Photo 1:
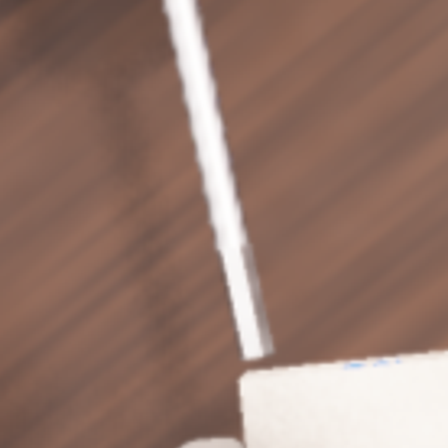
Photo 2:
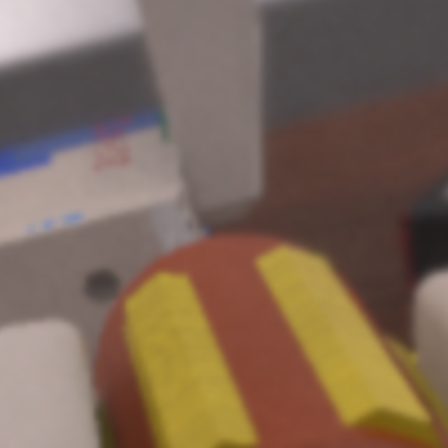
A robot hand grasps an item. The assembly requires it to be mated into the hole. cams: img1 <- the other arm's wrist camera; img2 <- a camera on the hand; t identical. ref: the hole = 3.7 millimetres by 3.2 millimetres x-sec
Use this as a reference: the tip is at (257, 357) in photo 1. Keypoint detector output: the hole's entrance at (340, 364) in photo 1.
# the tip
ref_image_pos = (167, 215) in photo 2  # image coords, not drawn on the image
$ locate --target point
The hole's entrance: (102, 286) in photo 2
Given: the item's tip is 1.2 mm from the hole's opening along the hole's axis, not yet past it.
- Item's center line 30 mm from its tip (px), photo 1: (186, 28)
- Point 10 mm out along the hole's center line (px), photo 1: (328, 256)
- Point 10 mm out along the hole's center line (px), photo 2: (101, 328)
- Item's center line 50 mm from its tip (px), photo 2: (243, 391)
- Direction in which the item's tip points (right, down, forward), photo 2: [-0.03, -0.14, 0.99]
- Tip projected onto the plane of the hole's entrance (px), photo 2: (166, 211)
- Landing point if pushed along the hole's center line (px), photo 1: (258, 371)

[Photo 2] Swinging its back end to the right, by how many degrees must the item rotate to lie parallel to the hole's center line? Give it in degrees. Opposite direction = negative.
-5

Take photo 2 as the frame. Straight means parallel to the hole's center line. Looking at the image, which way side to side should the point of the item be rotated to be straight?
Right

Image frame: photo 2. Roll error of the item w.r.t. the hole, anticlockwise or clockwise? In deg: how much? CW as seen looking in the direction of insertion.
Hard to tell from this view: probably between 27° clockwise and 6° anticlockwise. I'd look again from closer, or from another side.

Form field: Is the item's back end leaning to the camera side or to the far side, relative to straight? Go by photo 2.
The back end leans 6° to the camera side.

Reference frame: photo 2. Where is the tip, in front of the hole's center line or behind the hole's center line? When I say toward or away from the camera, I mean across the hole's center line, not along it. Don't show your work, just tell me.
In front

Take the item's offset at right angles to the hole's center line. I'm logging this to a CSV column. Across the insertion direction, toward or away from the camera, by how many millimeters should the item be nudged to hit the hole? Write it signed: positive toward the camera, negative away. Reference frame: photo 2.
-7.1

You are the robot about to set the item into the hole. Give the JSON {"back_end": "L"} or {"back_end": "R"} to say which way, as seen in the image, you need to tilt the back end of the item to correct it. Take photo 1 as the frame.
{"back_end": "R"}

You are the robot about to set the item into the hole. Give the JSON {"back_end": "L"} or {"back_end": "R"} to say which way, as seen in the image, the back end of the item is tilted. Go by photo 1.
{"back_end": "L"}
